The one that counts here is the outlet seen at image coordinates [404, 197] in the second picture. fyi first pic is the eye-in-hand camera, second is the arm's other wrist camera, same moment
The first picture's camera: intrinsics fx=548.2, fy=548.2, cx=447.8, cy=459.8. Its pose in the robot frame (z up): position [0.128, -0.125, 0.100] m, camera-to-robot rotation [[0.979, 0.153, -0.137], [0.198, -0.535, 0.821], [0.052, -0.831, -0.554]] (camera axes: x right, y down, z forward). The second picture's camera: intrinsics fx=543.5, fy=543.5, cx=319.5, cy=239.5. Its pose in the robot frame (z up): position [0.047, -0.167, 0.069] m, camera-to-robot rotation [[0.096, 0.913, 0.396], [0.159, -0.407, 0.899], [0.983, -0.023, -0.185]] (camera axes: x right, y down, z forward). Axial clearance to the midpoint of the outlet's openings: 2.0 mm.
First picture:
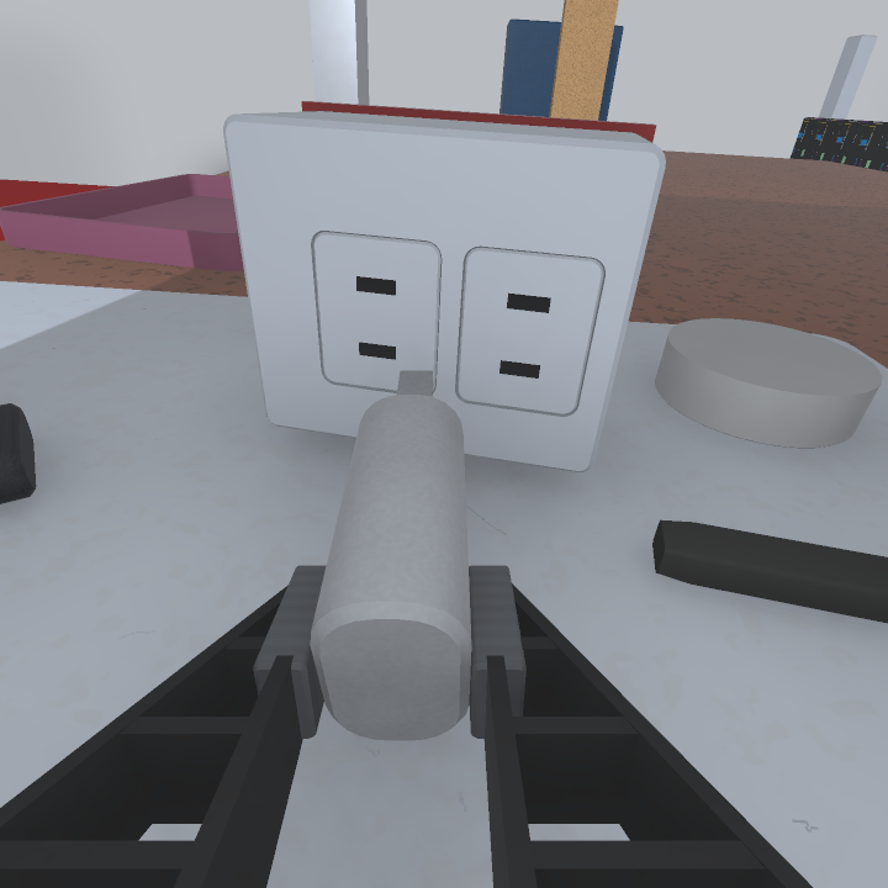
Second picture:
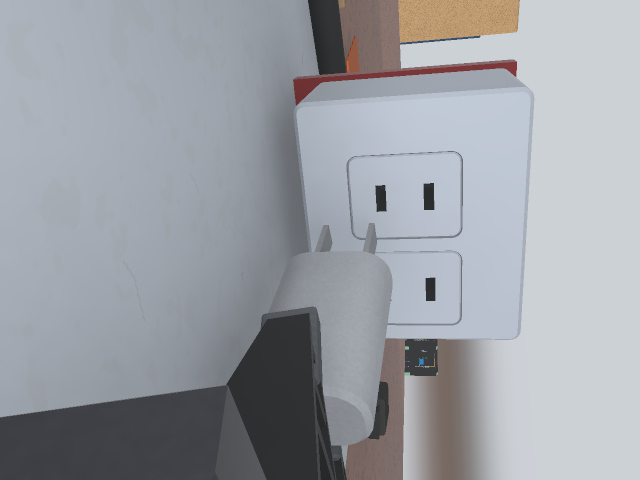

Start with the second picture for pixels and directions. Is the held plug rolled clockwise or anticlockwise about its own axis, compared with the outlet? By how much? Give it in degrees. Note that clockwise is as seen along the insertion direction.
anticlockwise, 3 degrees
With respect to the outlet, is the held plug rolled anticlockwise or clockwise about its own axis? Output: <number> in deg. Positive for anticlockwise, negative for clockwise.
3
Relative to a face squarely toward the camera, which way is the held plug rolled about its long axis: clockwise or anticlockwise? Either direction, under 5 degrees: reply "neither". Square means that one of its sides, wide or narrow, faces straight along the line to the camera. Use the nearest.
anticlockwise
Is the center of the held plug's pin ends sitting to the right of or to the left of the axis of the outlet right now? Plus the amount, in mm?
left, 12.8 mm
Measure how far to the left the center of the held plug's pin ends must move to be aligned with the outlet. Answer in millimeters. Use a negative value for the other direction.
-12.8
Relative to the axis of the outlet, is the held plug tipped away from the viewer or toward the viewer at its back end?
away
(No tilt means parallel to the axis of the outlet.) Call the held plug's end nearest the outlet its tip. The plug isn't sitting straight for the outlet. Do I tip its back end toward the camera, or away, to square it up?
Toward
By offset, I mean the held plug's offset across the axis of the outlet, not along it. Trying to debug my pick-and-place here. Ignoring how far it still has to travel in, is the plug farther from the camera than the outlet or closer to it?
Farther
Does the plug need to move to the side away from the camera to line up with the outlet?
No
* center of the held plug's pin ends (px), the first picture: (417, 401)
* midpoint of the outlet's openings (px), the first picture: (376, 319)
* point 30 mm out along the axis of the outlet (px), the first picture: (313, 386)
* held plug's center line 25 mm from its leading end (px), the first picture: (411, 480)
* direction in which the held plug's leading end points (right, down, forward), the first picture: [0.00, -0.60, 0.80]
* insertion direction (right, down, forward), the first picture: [0.20, -0.54, 0.82]
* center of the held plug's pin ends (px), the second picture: (350, 232)
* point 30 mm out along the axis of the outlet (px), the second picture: (402, 243)
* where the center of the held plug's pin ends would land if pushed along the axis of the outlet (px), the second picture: (351, 229)
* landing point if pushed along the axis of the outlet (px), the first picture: (420, 396)
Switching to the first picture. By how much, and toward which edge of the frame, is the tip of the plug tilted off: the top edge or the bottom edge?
4° toward the top edge
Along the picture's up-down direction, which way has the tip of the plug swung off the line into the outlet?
Upward
